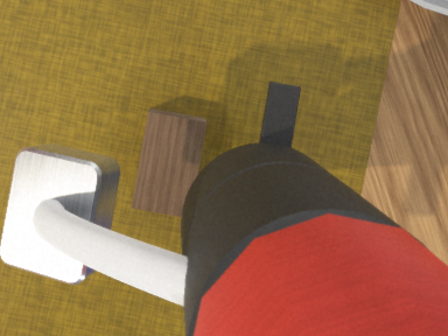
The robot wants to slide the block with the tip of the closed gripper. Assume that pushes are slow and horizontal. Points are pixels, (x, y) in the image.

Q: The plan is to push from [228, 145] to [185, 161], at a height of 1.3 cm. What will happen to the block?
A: It slides along with almost no turn.
